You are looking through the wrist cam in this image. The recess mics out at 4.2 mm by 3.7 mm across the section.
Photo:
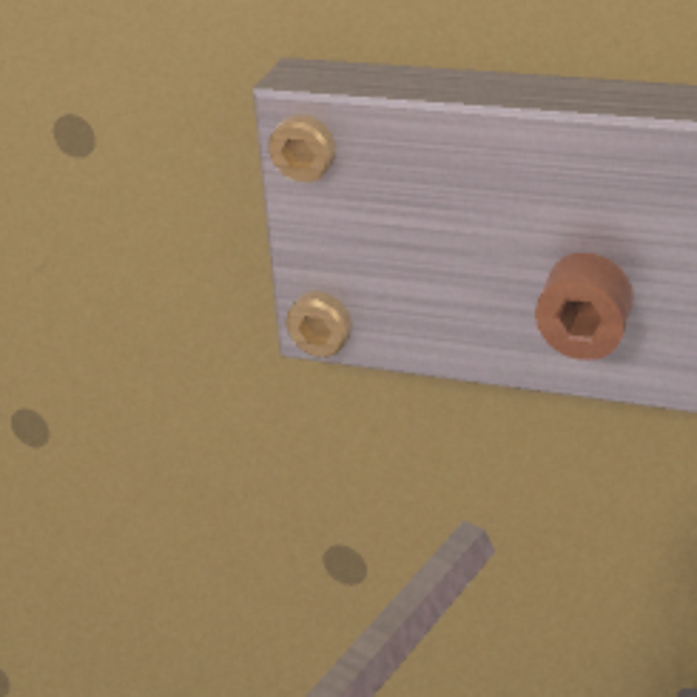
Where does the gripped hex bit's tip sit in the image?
[475, 541]
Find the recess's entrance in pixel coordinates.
[578, 320]
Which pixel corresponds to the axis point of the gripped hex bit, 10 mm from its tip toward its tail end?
[403, 623]
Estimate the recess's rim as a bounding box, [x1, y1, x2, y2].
[558, 302, 599, 339]
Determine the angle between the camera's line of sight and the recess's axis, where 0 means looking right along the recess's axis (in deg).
34
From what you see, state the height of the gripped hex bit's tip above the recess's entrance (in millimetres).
35.9
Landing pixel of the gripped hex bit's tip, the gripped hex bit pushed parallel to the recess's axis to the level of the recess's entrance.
[575, 285]
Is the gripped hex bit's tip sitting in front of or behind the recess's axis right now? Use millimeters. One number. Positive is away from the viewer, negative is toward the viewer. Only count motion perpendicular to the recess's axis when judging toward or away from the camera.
-3.4
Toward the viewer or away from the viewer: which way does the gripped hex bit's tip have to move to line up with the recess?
Away
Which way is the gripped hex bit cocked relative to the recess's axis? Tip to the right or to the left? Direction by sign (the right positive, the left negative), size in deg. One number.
+14
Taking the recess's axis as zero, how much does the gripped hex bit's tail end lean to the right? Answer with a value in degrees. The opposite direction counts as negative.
-14
